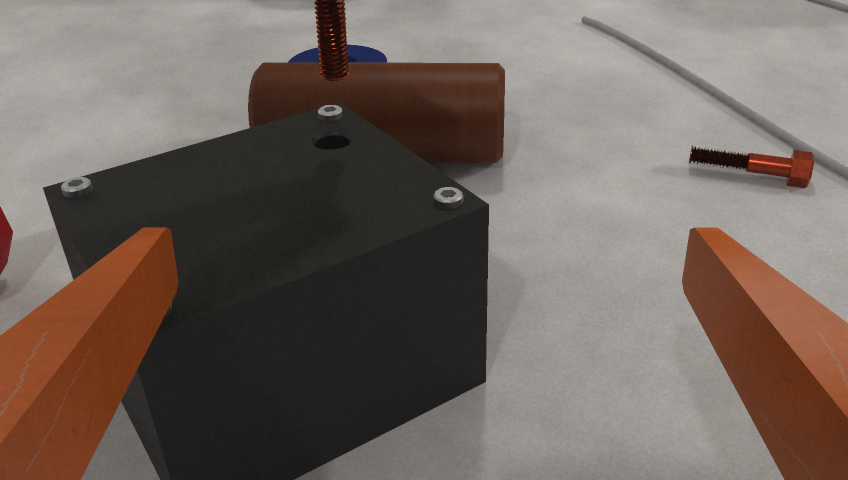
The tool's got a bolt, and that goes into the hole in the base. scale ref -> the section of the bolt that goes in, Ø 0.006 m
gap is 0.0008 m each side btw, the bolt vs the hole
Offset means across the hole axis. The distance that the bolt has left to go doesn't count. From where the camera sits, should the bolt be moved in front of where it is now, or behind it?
behind

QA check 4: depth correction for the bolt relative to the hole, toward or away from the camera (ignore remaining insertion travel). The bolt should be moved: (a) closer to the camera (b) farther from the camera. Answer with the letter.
b

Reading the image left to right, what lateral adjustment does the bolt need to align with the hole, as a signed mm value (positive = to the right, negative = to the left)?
-1.8 mm

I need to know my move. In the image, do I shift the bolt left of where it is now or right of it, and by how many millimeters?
Left of it, 1.8 mm

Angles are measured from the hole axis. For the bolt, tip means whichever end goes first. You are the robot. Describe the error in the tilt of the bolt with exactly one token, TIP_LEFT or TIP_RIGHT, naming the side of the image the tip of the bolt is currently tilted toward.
TIP_LEFT
